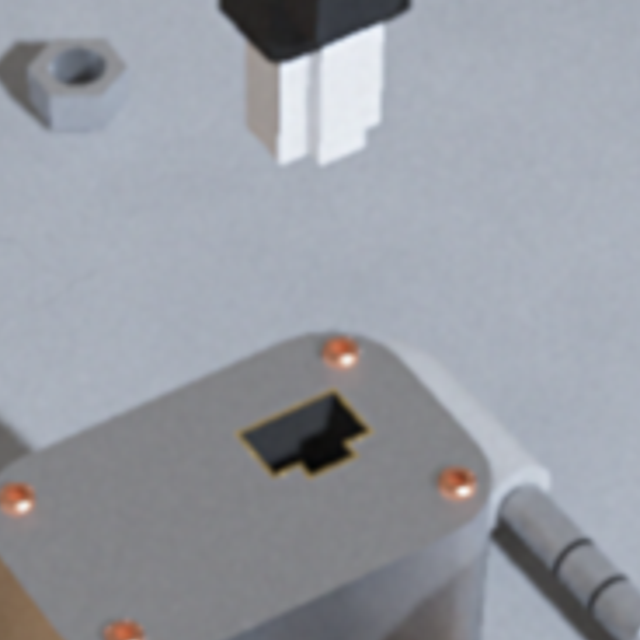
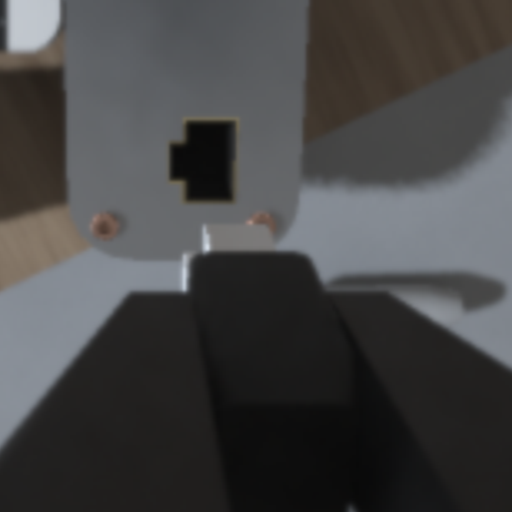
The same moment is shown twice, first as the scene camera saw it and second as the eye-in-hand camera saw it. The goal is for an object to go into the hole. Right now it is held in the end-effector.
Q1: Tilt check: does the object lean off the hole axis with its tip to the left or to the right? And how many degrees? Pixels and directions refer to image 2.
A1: 0.0 degrees
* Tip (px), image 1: (312, 125)
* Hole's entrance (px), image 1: (304, 433)
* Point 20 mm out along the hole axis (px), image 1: (306, 301)
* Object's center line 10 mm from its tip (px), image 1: (313, 49)
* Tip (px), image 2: (234, 274)
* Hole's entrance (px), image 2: (209, 161)
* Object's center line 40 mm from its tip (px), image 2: (282, 477)
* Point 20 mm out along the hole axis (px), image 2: (220, 203)
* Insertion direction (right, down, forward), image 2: [0.00, -0.29, 0.96]
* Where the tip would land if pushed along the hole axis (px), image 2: (208, 162)
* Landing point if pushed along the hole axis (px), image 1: (306, 434)
